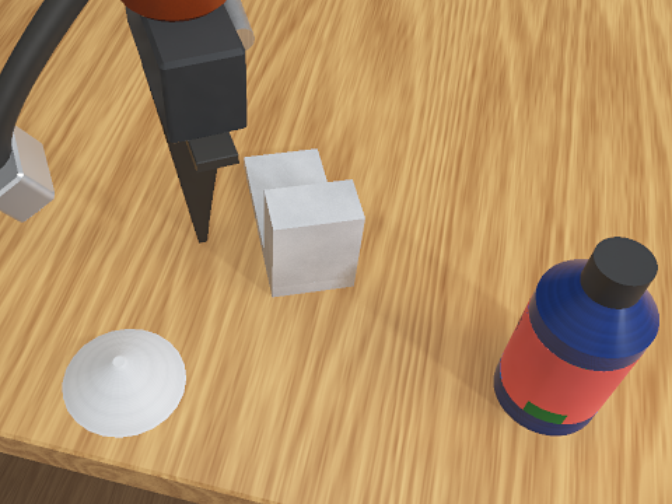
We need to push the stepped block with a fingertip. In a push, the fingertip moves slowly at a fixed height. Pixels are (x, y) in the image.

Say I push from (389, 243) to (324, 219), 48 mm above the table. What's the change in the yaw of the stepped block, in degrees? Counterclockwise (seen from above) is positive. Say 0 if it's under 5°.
-12
